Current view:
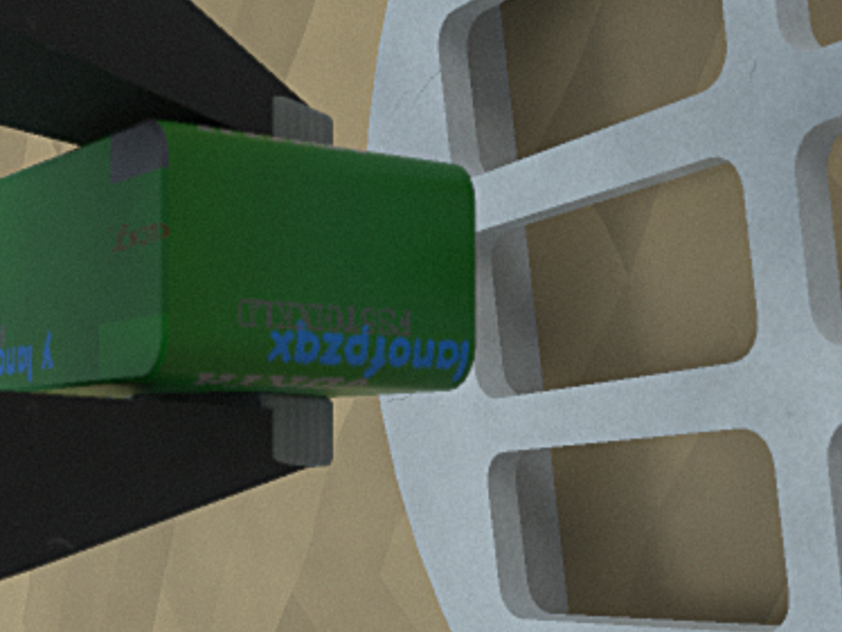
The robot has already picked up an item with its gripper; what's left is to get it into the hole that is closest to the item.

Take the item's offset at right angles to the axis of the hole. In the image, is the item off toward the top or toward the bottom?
Top
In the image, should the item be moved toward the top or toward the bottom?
Bottom
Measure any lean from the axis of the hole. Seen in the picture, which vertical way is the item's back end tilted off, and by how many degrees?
Up, 6°
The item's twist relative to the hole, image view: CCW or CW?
CW
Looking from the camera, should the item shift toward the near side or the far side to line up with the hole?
Far side
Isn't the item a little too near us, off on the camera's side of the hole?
Yes
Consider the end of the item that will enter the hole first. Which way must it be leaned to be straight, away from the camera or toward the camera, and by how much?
Toward the camera, 3°
